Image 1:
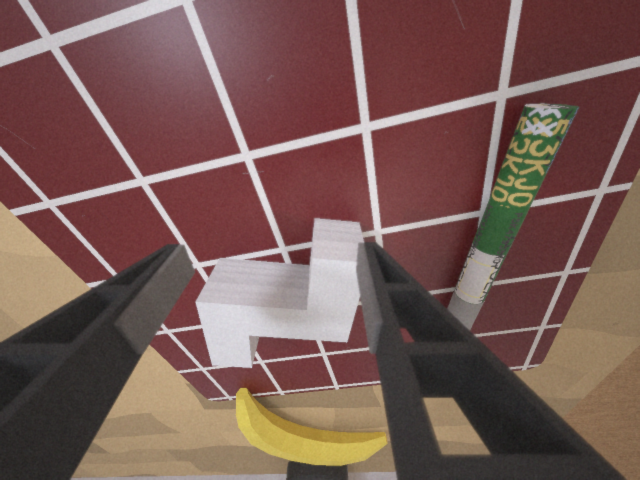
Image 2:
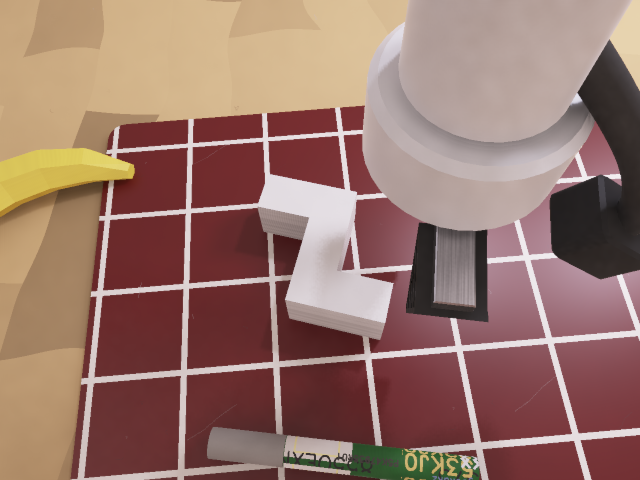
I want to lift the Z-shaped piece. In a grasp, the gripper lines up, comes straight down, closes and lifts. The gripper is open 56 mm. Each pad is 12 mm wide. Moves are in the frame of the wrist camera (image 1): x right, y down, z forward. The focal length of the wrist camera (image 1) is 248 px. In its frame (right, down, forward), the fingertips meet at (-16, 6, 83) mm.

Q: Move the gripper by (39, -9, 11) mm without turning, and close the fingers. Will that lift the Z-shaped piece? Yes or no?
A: No

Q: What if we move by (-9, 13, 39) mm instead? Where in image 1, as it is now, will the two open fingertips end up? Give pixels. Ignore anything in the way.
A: (213, 279) and (326, 278)

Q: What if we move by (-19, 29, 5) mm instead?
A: (143, 338) and (299, 338)

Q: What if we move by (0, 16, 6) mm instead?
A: (199, 299) and (354, 298)
